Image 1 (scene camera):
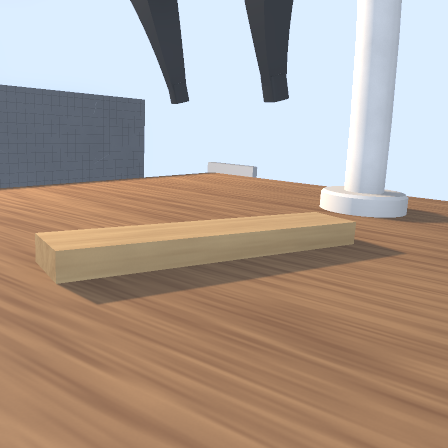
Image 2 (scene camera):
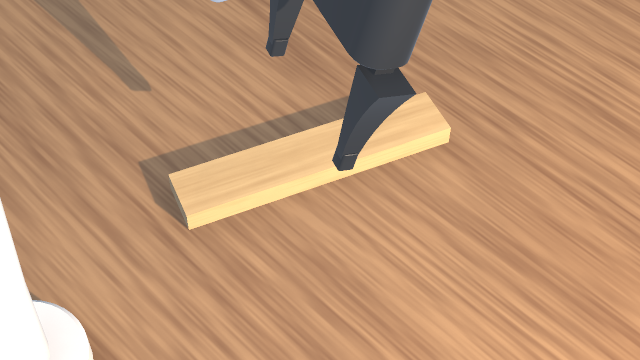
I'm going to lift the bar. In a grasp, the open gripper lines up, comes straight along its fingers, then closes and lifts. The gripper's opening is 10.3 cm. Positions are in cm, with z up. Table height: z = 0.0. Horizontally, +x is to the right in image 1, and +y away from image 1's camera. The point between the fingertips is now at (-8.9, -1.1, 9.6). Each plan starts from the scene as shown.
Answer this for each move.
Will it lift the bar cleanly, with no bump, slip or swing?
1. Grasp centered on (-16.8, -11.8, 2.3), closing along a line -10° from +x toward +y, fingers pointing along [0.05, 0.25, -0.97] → No.
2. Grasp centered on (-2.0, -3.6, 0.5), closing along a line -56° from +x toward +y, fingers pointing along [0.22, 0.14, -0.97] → No.
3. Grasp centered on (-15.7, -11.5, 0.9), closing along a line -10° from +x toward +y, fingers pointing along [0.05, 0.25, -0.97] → No.
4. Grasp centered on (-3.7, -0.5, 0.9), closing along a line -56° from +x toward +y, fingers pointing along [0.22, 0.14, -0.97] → Yes.
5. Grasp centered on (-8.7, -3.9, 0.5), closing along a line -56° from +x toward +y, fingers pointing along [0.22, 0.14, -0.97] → Yes.
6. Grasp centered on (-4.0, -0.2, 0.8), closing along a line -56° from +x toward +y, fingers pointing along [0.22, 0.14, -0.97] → Yes.
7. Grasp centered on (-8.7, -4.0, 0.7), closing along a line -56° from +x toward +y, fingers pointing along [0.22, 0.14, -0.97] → Yes.
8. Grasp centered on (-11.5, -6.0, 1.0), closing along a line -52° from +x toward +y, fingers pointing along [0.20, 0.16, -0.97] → Yes.
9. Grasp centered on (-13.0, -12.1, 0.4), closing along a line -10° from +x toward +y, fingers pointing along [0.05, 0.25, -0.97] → No.
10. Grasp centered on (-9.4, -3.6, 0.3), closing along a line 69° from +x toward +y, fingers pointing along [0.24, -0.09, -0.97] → No.
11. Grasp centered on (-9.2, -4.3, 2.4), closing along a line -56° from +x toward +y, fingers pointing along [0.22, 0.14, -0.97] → No.
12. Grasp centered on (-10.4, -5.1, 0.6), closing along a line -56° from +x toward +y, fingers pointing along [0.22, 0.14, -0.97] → Yes.
